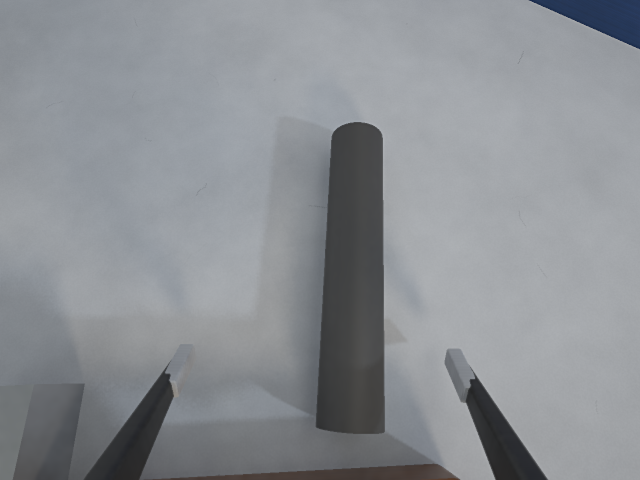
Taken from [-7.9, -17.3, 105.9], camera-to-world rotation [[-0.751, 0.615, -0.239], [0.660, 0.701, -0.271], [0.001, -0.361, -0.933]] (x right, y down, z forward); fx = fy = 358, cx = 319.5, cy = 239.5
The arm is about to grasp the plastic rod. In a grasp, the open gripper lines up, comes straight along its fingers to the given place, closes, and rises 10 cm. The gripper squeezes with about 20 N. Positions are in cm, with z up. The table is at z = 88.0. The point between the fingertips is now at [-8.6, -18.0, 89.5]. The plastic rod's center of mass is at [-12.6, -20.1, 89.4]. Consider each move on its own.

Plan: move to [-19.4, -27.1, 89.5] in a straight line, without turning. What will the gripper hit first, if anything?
Nothing

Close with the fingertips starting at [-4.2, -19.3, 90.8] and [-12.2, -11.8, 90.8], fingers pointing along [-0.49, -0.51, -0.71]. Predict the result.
It slips out of the fingers as they lift.

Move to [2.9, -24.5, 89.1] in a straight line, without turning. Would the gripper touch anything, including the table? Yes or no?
Yes
